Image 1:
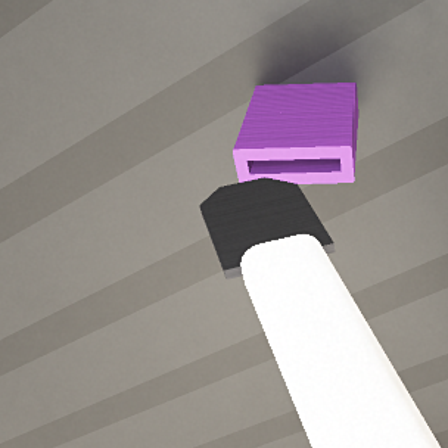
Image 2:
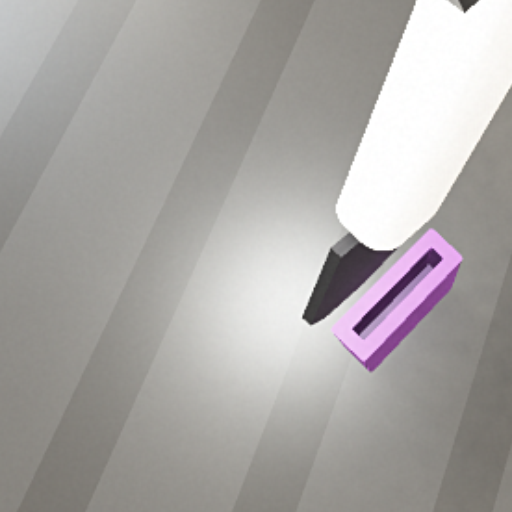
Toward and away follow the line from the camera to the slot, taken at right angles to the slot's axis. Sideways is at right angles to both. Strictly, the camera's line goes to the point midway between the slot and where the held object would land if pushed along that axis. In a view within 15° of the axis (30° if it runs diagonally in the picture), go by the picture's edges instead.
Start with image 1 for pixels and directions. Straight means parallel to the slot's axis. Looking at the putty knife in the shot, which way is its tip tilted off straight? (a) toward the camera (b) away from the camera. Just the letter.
b
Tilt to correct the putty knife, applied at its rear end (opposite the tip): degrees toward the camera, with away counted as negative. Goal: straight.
-9°
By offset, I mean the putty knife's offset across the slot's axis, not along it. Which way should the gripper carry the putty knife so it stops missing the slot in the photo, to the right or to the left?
It should carry it to the right.
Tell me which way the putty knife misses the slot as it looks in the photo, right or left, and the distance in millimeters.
Left, 12 millimeters
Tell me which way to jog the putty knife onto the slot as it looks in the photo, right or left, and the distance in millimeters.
Right, 12 millimeters
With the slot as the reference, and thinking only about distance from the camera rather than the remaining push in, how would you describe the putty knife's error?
Closer to the camera than the target
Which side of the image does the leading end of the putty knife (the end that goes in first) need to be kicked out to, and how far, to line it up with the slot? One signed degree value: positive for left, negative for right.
-20°
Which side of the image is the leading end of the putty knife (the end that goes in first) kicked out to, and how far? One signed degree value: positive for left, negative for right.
20°
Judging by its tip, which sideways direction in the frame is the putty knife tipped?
Left
